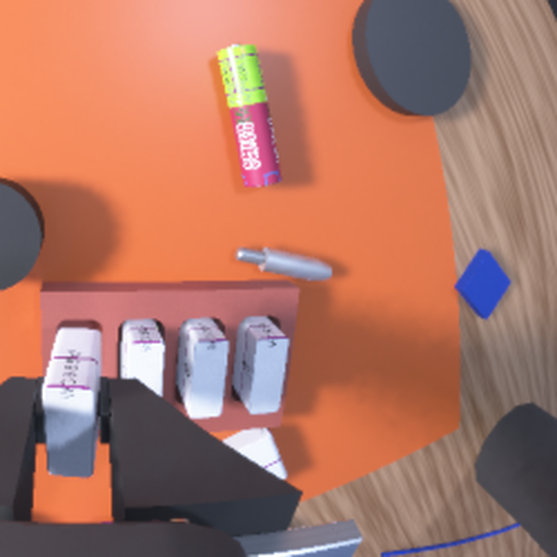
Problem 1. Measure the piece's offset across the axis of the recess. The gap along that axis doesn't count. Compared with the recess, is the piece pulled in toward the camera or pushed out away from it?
Pulled in
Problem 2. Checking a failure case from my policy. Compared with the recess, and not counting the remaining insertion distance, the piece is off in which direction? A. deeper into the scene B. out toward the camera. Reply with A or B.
B
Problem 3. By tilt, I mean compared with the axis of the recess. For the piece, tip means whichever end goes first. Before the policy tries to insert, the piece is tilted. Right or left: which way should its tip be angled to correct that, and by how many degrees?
Left, 6 degrees
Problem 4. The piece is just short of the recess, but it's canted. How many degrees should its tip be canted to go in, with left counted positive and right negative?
+6°
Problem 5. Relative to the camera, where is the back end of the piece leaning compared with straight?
Away from the camera
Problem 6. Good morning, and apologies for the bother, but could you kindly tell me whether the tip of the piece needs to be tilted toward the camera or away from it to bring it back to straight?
Away
